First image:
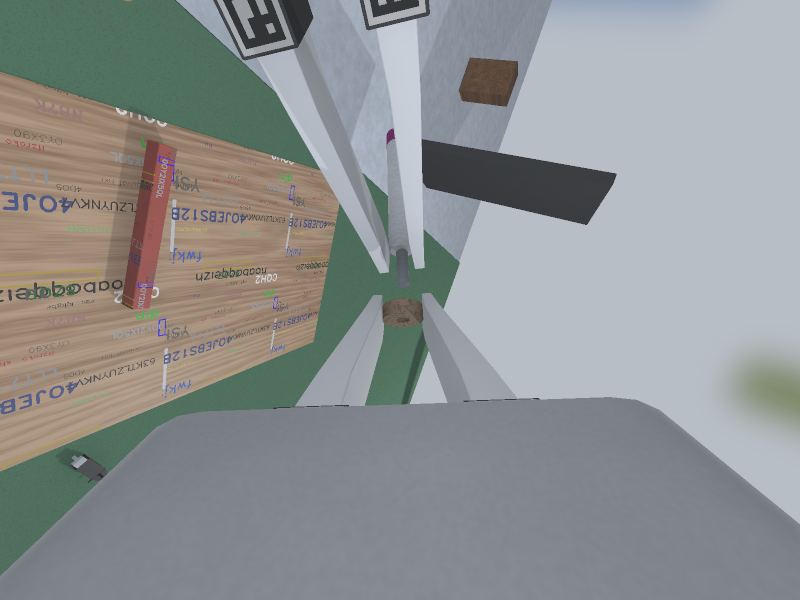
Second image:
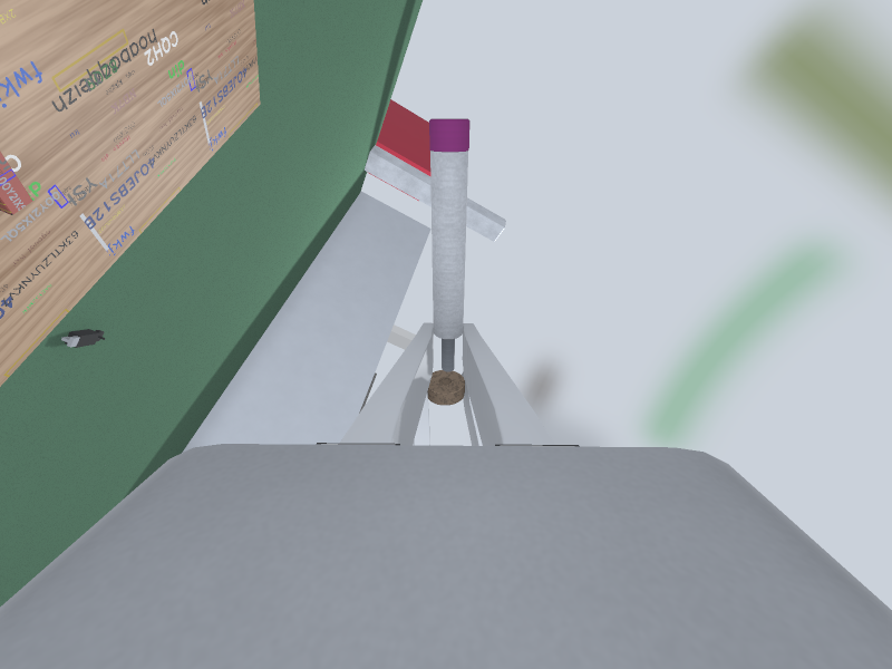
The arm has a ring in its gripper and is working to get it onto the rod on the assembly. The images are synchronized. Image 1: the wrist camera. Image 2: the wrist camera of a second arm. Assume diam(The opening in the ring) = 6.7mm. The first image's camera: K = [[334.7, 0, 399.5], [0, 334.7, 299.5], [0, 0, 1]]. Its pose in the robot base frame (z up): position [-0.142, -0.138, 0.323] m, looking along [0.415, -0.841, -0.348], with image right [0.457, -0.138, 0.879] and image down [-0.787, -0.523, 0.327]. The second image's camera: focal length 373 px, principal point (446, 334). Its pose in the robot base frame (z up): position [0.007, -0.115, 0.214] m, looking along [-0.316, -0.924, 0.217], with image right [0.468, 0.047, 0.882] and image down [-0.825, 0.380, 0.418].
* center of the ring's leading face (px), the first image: (402, 306)
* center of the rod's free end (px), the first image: (403, 285)
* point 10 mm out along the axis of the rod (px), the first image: (404, 303)
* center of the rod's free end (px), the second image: (448, 369)
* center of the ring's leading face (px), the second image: (445, 381)
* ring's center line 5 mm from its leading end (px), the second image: (445, 388)
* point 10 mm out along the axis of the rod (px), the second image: (447, 385)
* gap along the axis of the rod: 0.98 cm
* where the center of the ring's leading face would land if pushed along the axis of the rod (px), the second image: (445, 365)
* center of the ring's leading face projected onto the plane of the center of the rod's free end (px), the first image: (401, 289)
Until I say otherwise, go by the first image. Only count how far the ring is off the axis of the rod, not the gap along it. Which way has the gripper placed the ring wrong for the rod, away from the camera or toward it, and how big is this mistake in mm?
Away from the camera, 3.6 mm.
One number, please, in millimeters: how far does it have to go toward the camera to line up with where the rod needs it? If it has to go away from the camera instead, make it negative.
+3.6 mm
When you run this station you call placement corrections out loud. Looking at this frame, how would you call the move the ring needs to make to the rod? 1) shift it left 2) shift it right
2
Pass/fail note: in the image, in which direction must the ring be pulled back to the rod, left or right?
Right
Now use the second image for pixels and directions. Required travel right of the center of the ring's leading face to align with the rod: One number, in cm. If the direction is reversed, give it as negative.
0.14
